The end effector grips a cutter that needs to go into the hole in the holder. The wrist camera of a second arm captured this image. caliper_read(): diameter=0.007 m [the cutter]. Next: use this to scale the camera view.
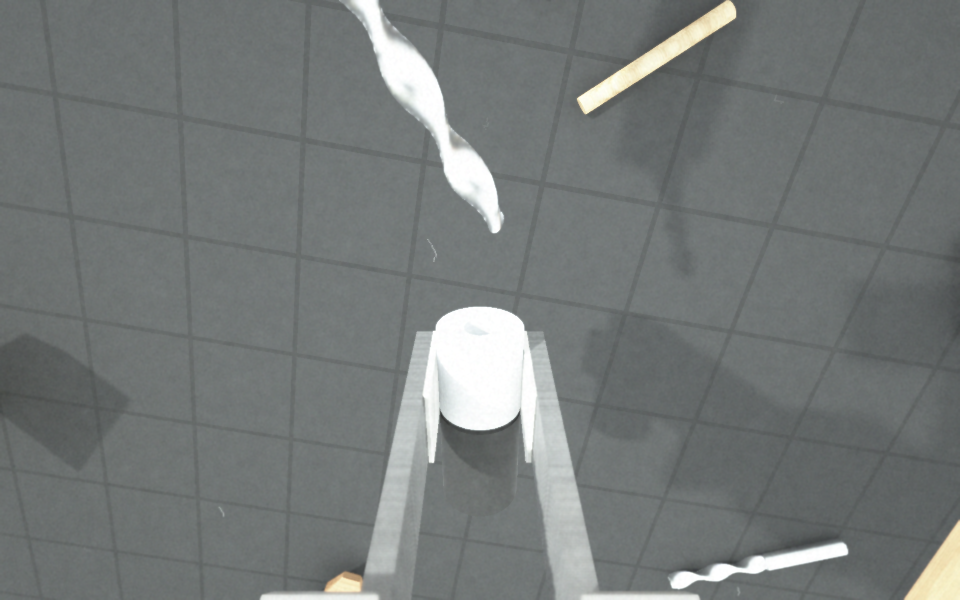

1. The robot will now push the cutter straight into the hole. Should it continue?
No. Tilt the cutter's back end 28° right and 15° away from the camera, pivoting on its leading end. Move the cutter 3.1 mm left and 8.0 mm away from the camera. Then slide it straight in.
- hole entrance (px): (480, 327)
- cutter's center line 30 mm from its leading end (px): (402, 67)
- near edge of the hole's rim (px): (479, 335)
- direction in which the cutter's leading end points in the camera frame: [0.48, 0.66, 0.58]
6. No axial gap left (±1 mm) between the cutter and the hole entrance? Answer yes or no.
no
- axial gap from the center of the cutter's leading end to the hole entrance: 26.9 mm
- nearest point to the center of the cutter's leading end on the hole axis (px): (480, 209)
